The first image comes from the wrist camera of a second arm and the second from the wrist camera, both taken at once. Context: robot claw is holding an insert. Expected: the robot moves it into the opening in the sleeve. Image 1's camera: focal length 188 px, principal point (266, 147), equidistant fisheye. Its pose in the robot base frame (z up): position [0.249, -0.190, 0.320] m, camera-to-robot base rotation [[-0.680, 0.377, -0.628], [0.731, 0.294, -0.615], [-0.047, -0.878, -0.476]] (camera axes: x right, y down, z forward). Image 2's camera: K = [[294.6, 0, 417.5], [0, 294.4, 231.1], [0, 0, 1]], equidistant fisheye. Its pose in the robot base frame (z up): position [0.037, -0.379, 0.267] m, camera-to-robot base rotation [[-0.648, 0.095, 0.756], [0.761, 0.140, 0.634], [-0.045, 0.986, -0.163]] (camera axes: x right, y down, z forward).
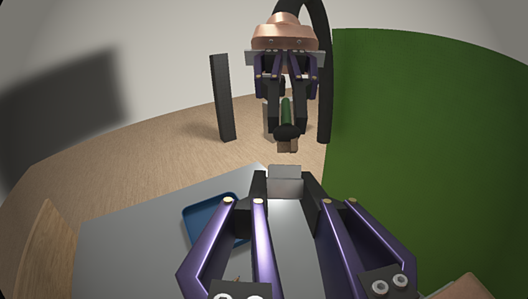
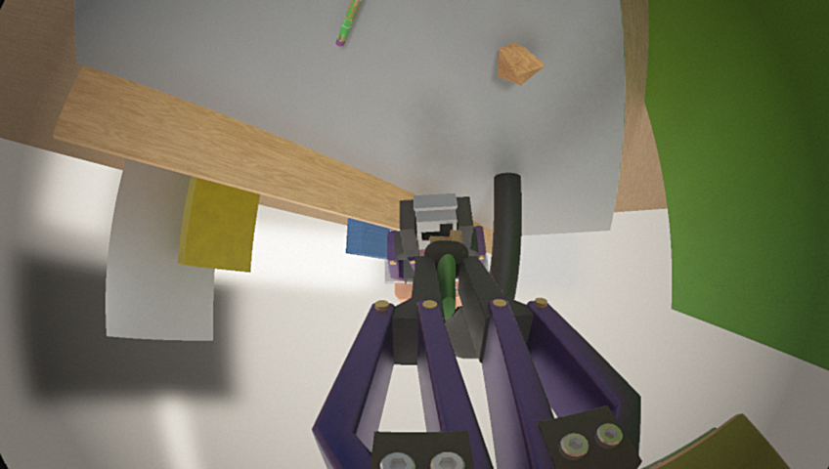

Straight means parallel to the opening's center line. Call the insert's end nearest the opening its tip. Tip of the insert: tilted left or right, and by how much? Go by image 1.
Right by 2.4°
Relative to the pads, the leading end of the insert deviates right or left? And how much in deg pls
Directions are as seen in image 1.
2.4° right
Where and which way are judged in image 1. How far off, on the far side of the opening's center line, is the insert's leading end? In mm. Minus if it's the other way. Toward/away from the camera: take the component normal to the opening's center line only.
7.5
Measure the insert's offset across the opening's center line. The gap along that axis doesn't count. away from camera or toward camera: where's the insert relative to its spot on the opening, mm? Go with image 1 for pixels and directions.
away from camera, 7.5 mm
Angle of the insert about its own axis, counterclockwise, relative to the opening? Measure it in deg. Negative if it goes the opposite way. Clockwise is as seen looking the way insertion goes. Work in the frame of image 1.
-5.5
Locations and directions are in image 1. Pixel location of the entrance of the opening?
(283, 165)
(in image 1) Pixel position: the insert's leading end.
(287, 152)
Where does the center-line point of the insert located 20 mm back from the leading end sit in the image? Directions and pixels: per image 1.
(286, 127)
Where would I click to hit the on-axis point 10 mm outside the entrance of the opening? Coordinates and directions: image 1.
(283, 152)
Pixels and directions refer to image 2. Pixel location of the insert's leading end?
(444, 239)
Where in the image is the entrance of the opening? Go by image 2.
(437, 235)
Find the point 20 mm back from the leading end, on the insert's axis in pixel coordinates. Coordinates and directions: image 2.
(445, 269)
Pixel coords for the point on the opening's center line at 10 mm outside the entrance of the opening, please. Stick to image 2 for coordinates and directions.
(438, 248)
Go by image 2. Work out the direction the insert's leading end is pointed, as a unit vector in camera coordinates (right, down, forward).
[0.03, -0.69, 0.72]
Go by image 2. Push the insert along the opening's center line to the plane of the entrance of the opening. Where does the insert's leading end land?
(443, 226)
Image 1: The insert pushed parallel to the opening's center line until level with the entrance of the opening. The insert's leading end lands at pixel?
(286, 165)
